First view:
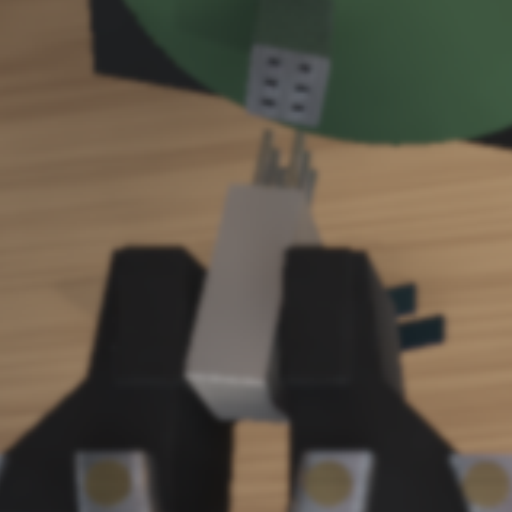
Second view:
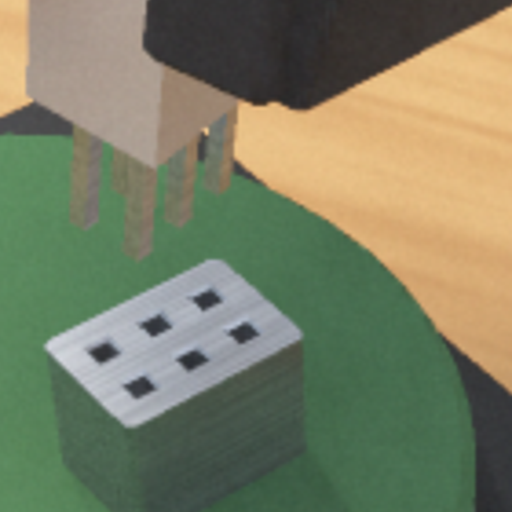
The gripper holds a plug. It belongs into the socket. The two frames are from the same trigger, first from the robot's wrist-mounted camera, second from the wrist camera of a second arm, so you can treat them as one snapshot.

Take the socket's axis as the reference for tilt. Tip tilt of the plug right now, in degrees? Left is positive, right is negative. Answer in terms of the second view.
+8°
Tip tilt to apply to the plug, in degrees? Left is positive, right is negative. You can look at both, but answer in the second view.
-8°
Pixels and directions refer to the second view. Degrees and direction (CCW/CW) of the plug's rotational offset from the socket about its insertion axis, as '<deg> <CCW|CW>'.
18 CCW
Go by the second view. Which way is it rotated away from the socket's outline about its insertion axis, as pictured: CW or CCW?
CCW
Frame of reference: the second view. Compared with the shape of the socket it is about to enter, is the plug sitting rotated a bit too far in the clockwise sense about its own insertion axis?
No
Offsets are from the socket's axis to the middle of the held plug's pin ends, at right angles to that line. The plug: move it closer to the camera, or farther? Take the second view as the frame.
Closer
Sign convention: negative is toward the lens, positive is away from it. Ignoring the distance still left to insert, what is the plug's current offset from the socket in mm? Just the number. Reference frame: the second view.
1.1
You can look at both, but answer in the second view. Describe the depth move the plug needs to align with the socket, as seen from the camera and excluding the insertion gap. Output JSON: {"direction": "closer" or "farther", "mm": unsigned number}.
{"direction": "closer", "mm": 1.1}
